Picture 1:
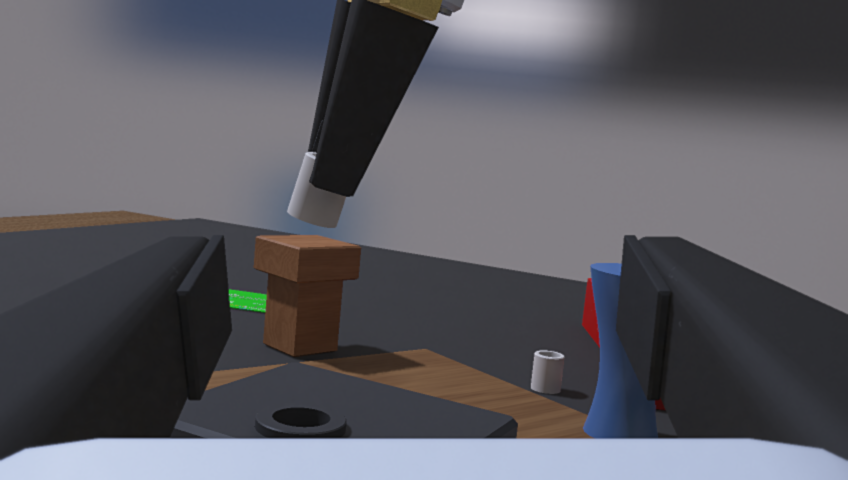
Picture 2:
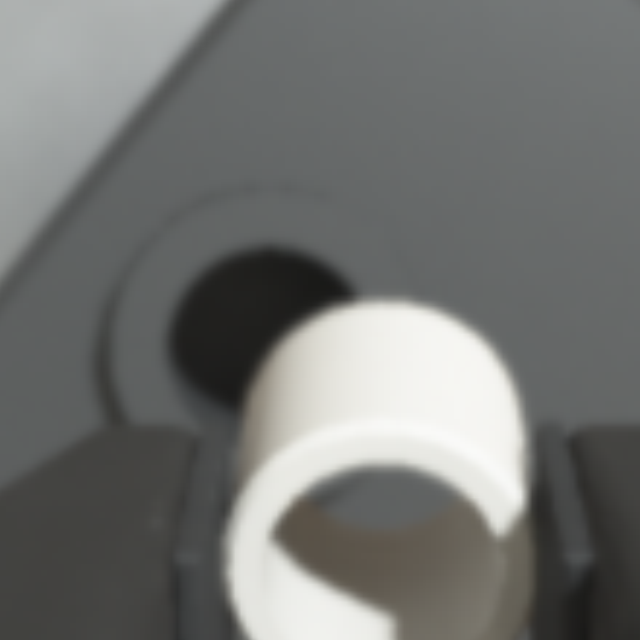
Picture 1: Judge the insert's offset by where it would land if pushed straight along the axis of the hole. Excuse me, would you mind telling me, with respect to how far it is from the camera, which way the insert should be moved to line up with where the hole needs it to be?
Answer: Nearer the camera

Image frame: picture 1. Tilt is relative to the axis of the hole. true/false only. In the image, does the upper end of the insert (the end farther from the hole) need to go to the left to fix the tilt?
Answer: true

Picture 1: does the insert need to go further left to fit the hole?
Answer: no

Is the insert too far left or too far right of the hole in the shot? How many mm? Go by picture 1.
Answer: Left, 1.7 mm

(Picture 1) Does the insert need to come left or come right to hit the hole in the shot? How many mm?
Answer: Right, 1.7 mm

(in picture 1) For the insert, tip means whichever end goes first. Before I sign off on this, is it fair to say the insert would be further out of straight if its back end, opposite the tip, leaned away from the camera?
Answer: No
